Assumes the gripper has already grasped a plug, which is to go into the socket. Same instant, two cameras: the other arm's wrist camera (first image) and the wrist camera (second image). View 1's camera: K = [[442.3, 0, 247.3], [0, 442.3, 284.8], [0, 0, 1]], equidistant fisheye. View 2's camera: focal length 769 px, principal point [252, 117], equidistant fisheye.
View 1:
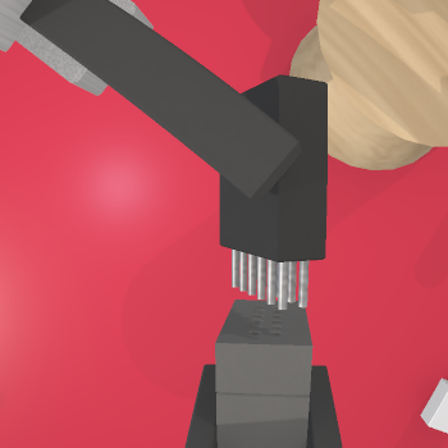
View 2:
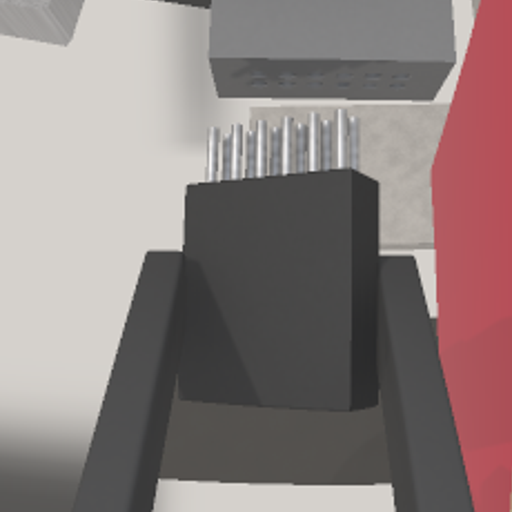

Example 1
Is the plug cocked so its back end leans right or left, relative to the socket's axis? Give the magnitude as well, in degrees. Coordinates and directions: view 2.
0°
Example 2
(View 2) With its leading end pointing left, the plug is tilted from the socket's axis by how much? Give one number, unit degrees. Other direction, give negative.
0
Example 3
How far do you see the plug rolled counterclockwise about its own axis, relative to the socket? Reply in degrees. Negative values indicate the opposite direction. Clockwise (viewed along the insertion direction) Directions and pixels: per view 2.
29
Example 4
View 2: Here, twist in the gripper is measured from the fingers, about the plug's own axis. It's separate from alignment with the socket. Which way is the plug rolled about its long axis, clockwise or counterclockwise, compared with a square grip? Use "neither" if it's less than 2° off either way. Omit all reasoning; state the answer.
Counterclockwise
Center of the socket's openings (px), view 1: [267, 318]
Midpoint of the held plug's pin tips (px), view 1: [266, 295]
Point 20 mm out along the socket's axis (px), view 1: [268, 207]
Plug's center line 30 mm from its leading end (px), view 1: [268, 113]
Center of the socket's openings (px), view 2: [329, 80]
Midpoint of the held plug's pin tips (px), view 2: [281, 123]
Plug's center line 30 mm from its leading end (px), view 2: [276, 375]
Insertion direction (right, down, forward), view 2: [0.03, -0.96, 0.29]
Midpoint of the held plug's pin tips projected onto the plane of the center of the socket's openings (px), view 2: [282, 79]
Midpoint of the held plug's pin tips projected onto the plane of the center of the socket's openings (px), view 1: [265, 328]
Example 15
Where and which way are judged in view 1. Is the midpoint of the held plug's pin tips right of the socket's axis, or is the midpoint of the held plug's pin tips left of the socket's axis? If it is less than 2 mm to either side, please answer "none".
none
